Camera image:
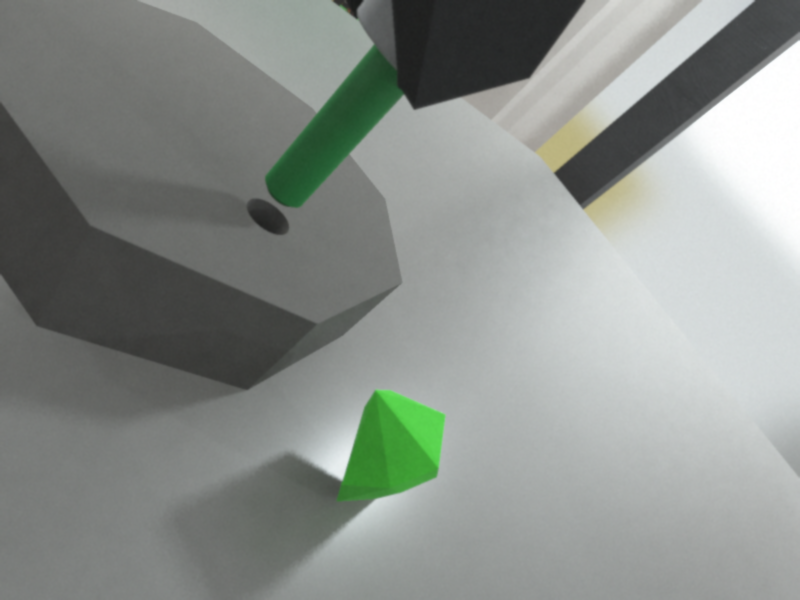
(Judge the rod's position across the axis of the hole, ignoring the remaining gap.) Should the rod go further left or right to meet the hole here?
right
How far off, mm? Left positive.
0.8 mm
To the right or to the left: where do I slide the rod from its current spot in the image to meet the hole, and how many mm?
To the right, 0.8 mm
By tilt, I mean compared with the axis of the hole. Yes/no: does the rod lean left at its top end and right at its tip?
no
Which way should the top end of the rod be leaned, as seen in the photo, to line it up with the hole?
Left
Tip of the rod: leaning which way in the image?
Left
